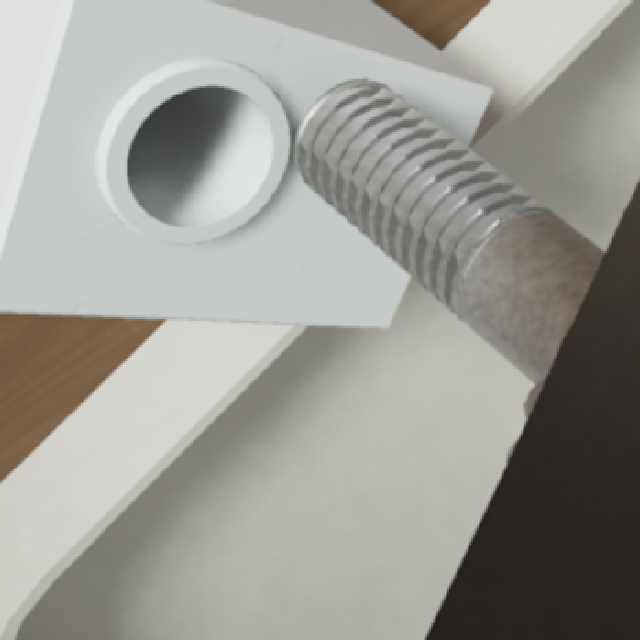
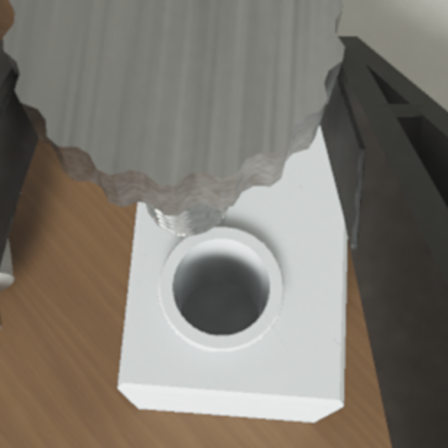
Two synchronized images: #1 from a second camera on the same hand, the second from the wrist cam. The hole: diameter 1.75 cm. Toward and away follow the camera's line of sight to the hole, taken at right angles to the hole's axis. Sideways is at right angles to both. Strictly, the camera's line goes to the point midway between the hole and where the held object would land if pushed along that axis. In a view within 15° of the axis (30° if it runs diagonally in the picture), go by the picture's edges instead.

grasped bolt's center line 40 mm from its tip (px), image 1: (564, 313)
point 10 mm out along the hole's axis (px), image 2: (221, 274)
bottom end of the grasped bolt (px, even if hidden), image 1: (348, 137)
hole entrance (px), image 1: (203, 158)
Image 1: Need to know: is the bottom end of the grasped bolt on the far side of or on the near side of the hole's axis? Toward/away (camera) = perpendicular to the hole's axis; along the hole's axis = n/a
far side
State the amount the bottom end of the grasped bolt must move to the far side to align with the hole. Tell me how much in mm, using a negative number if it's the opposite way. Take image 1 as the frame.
-11.1
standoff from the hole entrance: 2.9 mm
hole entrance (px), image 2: (221, 286)
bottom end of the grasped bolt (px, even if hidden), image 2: (188, 195)
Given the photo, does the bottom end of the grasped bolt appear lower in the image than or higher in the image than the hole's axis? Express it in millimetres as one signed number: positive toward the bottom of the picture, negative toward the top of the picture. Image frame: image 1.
-13.1
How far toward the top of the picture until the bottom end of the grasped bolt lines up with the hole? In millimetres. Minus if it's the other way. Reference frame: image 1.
-13.1
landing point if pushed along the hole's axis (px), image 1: (335, 126)
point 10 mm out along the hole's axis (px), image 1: (250, 202)
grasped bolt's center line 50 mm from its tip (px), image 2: (179, 80)
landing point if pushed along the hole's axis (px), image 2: (188, 200)
